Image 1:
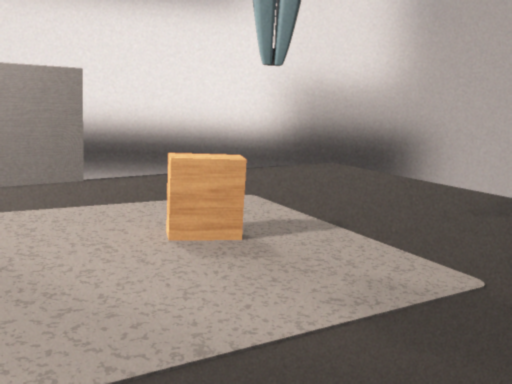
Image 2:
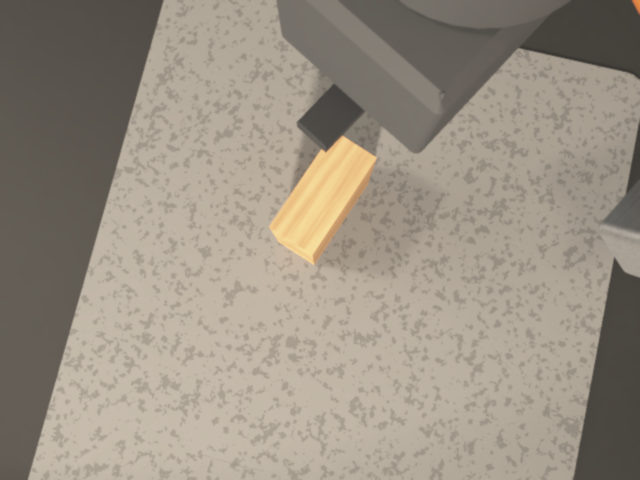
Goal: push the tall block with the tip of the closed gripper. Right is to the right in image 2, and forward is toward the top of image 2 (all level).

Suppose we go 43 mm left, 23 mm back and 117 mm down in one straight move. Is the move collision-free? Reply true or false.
false
